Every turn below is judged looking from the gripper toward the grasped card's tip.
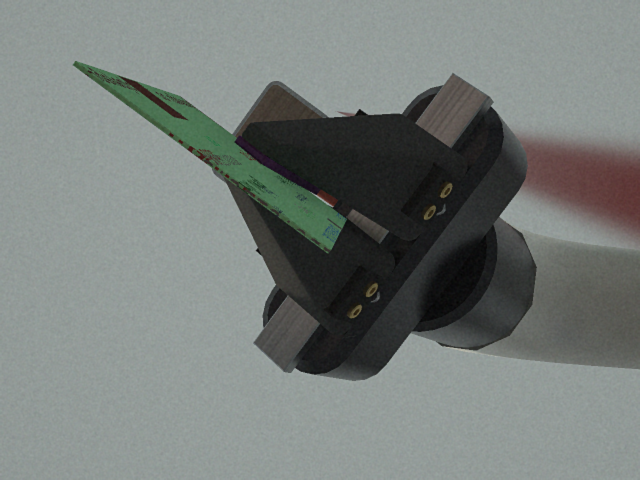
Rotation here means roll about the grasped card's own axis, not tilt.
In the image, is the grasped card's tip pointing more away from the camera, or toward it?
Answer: toward
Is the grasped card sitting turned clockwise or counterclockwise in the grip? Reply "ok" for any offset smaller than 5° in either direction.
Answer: ok
